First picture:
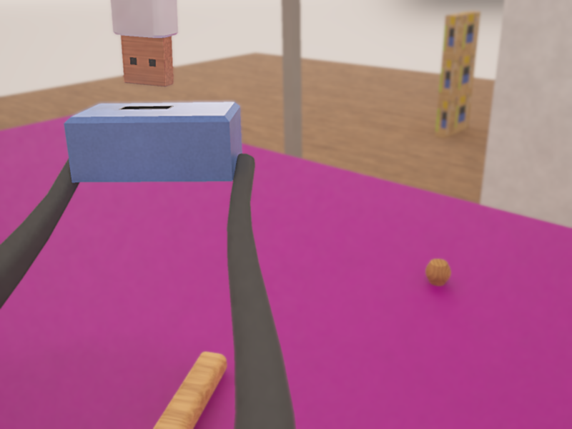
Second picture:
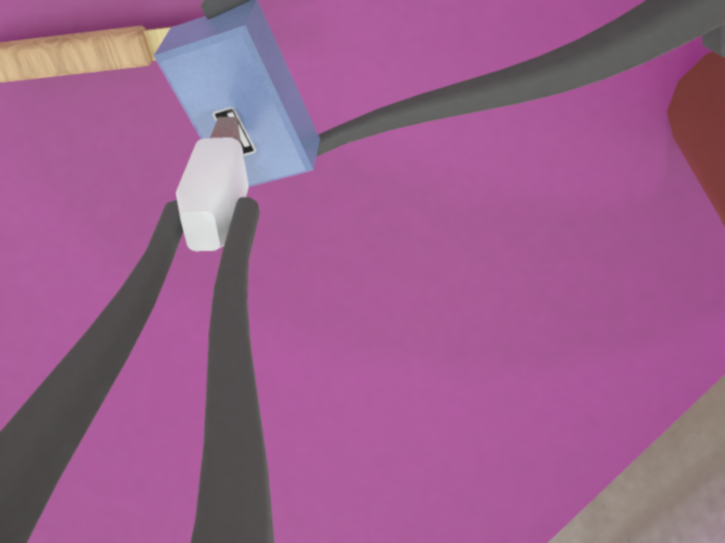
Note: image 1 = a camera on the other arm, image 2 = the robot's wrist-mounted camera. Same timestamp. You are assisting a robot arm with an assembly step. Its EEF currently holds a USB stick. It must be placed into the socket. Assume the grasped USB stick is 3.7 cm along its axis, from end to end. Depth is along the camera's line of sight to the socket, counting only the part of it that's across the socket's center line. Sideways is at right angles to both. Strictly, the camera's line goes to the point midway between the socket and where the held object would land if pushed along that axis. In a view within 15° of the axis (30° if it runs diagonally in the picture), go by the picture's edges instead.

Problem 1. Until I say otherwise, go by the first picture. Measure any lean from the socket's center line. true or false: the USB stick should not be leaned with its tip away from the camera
true
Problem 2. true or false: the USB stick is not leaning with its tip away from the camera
false
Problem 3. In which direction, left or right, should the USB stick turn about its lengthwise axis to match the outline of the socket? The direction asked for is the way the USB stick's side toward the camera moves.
Right
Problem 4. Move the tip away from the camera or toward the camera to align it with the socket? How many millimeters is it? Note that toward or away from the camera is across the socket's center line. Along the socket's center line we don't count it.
1.7 mm away
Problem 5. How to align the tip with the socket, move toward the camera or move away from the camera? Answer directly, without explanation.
Away
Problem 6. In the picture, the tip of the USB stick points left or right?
left
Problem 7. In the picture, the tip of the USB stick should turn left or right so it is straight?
right
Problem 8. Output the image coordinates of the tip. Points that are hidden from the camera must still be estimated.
[149, 83]
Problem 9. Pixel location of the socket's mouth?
[146, 107]
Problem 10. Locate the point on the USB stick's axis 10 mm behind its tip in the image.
[146, 42]
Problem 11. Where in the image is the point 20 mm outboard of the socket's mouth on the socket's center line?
[138, 26]
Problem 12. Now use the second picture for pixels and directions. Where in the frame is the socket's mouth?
[234, 132]
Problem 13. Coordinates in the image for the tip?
[231, 139]
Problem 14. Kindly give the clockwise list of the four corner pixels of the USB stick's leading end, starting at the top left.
[217, 116], [236, 116], [245, 162], [226, 162]
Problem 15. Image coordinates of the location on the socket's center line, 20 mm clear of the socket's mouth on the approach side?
[217, 180]
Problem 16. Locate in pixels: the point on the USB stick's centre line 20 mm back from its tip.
[216, 185]
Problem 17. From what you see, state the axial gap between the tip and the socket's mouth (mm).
6.3
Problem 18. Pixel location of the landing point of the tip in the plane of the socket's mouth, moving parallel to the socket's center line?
[236, 125]
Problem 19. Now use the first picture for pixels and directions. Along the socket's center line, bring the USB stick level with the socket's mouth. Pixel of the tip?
[151, 108]
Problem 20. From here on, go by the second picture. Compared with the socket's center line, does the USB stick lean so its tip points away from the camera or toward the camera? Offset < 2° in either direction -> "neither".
Away
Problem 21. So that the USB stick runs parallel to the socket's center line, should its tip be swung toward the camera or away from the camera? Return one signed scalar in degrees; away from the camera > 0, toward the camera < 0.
-5
